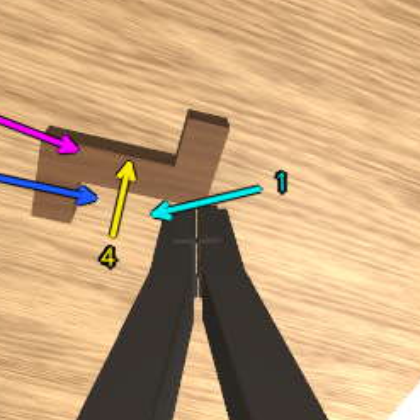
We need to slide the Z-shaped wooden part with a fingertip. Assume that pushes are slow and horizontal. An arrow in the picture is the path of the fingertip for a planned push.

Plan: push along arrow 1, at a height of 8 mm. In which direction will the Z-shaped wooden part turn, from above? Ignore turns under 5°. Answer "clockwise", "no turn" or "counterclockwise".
clockwise
